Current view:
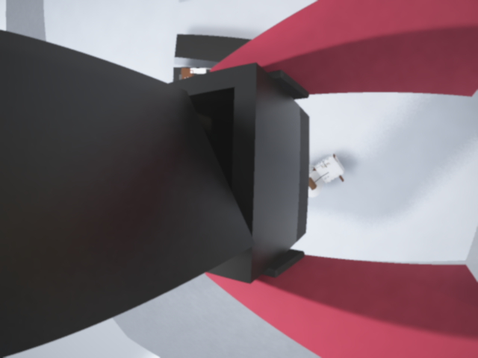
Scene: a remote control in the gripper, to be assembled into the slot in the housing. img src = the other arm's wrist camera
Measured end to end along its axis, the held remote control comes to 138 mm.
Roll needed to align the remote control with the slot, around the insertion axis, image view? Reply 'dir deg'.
cw 30
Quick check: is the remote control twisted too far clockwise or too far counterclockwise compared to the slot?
counterclockwise
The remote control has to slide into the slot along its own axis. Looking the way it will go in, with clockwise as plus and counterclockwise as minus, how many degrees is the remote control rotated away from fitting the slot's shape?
-30°
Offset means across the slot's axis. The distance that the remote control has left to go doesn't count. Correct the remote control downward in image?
No
